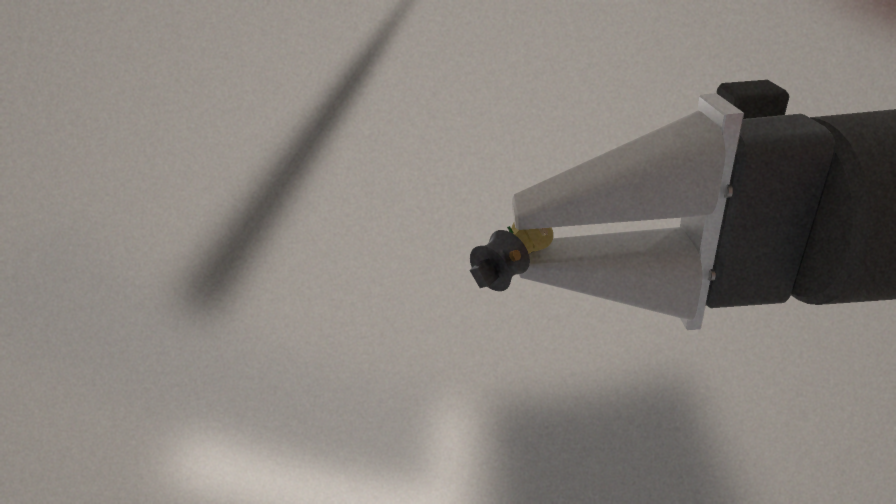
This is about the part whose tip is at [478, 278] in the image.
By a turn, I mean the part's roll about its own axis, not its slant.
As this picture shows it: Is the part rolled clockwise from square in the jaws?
no
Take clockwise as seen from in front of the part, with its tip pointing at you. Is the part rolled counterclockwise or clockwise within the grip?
counterclockwise
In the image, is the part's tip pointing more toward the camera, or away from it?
toward
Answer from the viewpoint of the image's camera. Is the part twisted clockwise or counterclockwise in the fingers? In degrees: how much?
counterclockwise, 31.9°
